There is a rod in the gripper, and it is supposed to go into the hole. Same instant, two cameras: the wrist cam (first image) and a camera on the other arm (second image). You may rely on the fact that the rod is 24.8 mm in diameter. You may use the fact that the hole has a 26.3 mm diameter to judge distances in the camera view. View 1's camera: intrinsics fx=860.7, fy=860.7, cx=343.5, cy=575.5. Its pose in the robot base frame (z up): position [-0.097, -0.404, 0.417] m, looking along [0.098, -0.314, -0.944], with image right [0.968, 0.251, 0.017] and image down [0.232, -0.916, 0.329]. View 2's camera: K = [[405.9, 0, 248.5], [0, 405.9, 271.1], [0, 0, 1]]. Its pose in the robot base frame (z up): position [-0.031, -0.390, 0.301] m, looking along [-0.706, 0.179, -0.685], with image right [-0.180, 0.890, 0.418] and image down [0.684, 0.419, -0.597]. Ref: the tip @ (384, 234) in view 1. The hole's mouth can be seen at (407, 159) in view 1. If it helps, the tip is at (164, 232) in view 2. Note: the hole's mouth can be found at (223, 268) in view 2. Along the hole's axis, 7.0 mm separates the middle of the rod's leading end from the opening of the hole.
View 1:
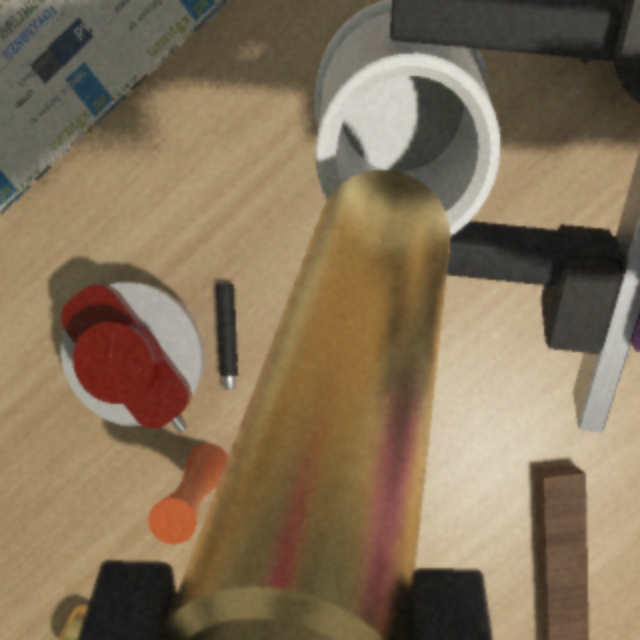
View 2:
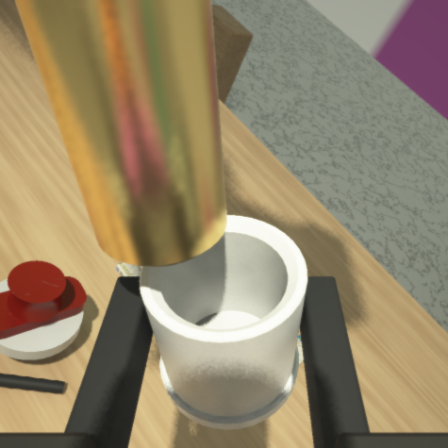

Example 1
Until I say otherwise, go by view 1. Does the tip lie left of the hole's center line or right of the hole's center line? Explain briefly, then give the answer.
Tip at (384, 234), hole at (407, 159)
Gap along the axis ≈ 7.0 mm
Pushed straight in, it lands at (383, 220)
Its miss has a component of 28.8 px left
Scale that way ≈ 5.35 px/mm
Offset = 28.8 / 5.35 = 5.4 mm
Final answer: left
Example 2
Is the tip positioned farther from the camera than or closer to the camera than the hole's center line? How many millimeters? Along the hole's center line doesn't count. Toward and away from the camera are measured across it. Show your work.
View 1: tip at (384, 234), hole at (407, 159)
View 2: tip at (164, 232), hole at (223, 268)
Let g be the gap along the axis, d the offset away from view 1's camera, and s the offset to the right in view 1
s ≈ -5.4 mm
In view 1 it looks 12.0 mm out along the axis: 0.31 g + 0.95 d + 0.05 s = 12.0
In view 2 it looks 8.0 mm out along the axis: 0.67 g - 0.06 d - 0.74 s = 8.0
Solving: g = 6.9 mm, d = 10.7 mm
Final answer: farther, 10.7 mm
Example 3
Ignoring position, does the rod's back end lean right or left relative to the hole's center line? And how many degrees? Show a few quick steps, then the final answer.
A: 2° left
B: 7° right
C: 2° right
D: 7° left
Tip at (384, 234)
50 mm back along its center line: (350, 379)
If it were straight, that would be at (391, 375)
The difference has a component of 41.6 px left
At about 6.88 px/mm, that's 41.6 / 6.88 = 6.0 mm
Its back end leans asin(6.0 / 50) = 7° that way, so its tip points right
Final answer: D
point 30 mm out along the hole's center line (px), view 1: (415, 224)
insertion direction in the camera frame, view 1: [0.01, -0.69, 0.72]
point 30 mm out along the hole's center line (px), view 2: (214, 132)
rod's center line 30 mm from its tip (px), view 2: (131, 65)
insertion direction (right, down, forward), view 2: [0.00, 0.66, 0.75]
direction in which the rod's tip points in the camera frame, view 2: [0.02, 0.75, 0.67]
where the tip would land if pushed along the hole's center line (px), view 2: (169, 256)
